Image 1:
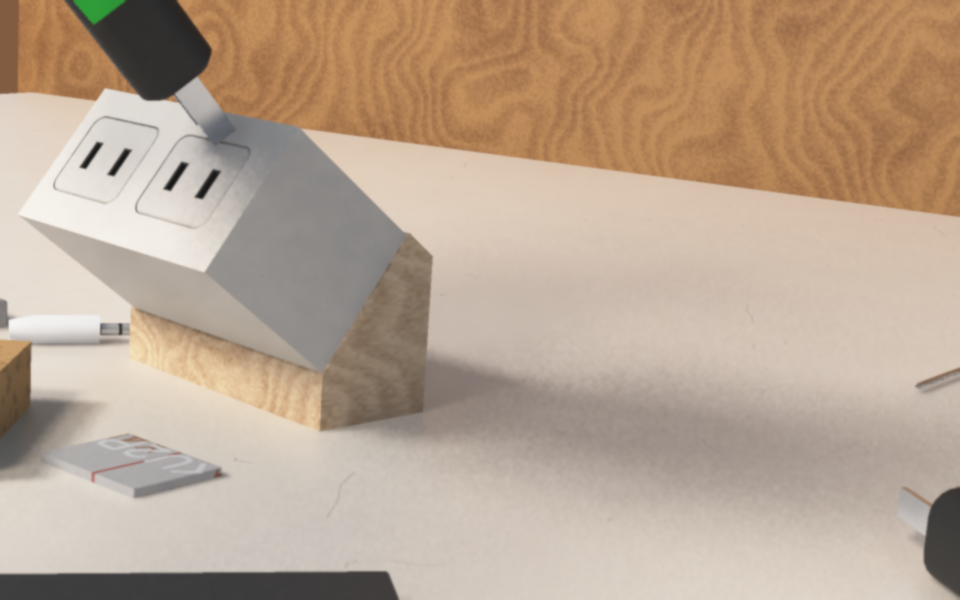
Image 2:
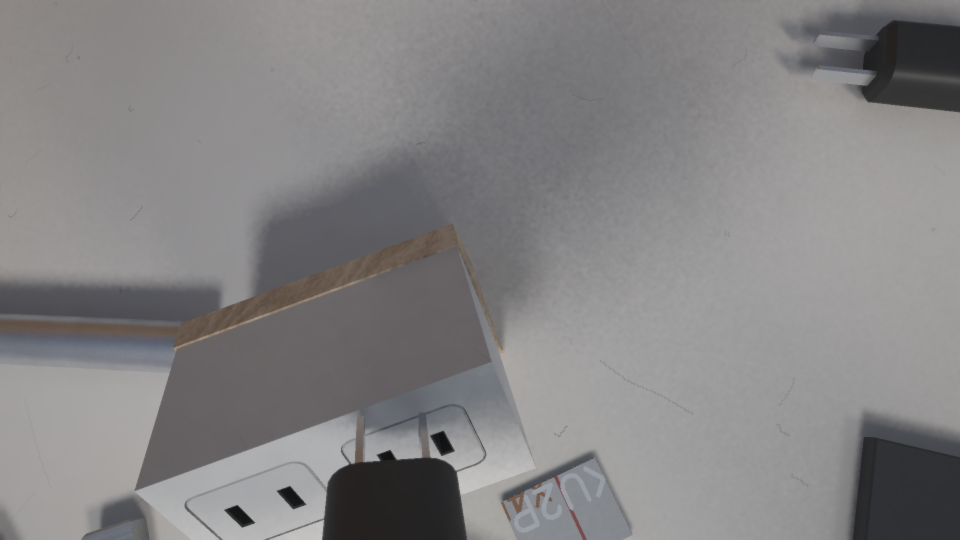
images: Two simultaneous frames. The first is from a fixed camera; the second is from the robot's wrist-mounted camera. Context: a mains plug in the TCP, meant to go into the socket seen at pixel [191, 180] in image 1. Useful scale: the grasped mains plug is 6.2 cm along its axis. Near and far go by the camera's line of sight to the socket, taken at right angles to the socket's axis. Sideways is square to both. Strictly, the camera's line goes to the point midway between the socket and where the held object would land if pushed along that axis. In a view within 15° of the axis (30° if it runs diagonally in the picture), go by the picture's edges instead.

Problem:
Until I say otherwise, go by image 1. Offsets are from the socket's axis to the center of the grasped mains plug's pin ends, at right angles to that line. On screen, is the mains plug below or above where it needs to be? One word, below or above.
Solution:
above
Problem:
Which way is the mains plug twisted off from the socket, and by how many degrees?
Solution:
Clockwise, 21°
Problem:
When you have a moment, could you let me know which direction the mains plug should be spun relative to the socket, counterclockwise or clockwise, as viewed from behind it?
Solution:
Counterclockwise
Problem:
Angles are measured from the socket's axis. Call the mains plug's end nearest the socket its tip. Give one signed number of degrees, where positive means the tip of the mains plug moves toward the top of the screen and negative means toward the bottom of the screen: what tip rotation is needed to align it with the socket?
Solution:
8
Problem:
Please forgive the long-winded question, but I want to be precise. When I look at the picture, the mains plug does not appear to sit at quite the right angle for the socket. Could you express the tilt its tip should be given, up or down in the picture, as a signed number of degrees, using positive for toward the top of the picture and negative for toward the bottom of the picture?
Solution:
+8°
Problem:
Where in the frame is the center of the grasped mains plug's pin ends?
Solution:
(216, 127)
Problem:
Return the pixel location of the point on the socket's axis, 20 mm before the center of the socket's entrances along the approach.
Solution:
(135, 129)
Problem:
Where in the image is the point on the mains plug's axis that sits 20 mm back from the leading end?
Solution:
(169, 64)
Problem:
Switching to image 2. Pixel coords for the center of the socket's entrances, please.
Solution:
(416, 453)
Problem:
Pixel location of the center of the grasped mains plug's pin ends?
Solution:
(391, 425)
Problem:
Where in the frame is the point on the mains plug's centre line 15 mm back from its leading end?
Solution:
(393, 478)
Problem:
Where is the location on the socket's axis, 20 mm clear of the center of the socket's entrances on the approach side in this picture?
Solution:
(427, 533)
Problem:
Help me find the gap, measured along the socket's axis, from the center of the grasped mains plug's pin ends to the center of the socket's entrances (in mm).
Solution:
2.0
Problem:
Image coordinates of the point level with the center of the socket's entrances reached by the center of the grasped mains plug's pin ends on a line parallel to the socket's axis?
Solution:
(391, 417)
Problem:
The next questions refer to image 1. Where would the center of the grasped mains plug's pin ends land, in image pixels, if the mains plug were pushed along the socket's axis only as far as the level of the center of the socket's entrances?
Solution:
(221, 132)
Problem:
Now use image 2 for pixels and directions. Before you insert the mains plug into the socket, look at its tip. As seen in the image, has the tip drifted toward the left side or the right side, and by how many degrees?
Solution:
The right side, 3 degrees
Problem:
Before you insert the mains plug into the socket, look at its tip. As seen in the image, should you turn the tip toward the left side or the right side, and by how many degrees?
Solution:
The left side, 3 degrees
